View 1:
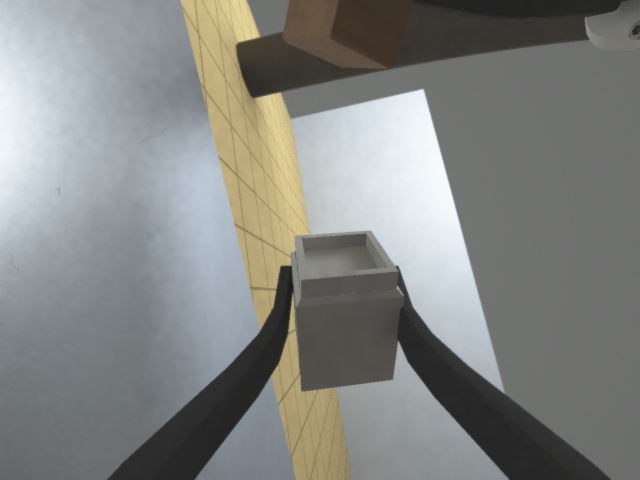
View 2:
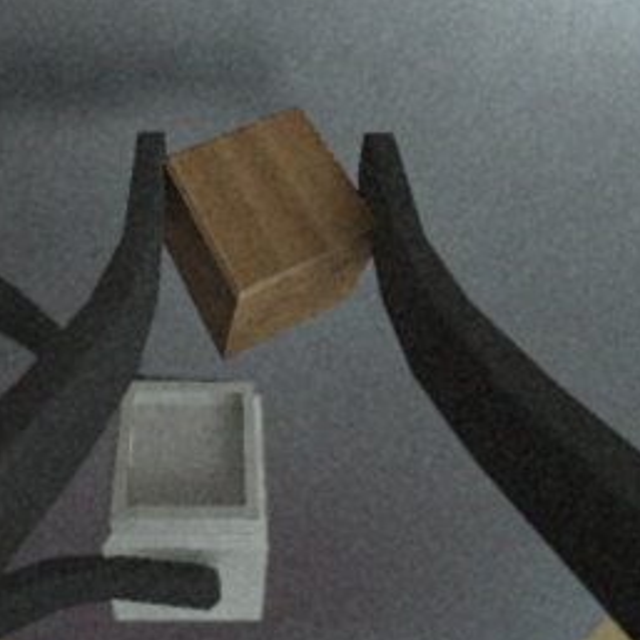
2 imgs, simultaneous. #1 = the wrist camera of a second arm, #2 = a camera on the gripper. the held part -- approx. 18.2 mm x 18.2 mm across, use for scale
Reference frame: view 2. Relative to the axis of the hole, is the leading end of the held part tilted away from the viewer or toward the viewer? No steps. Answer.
Away
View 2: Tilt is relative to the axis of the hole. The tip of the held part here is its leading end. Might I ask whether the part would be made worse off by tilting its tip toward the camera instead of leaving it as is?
No
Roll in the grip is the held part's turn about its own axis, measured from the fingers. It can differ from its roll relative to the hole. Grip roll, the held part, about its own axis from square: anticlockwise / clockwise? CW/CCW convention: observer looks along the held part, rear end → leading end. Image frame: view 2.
Anticlockwise
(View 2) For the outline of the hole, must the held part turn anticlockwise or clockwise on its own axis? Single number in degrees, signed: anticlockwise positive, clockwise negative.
-28
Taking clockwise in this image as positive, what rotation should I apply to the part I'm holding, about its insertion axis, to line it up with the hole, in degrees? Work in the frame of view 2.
+28°
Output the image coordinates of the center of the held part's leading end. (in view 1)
(336, 55)
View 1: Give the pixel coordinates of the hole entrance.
(340, 251)
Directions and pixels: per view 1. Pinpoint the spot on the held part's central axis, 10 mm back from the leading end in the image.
(349, 3)
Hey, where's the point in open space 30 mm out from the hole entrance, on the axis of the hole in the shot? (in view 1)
(343, 131)
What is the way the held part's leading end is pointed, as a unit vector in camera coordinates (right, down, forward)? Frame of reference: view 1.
[-0.25, 0.91, 0.34]
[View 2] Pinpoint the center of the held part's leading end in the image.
(251, 267)
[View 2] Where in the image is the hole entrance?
(186, 445)
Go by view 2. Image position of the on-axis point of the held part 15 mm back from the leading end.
(266, 213)
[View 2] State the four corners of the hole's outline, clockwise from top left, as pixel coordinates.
(134, 391), (243, 392), (246, 506), (123, 505)
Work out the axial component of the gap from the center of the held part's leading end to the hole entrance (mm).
45
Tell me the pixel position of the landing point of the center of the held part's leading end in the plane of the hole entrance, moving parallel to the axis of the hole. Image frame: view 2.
(243, 446)
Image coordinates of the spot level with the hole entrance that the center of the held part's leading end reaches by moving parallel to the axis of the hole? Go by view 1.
(335, 236)
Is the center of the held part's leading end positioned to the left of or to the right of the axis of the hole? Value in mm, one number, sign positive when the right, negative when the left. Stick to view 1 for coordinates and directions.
-2
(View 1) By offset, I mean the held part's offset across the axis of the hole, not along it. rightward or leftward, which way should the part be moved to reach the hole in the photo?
rightward
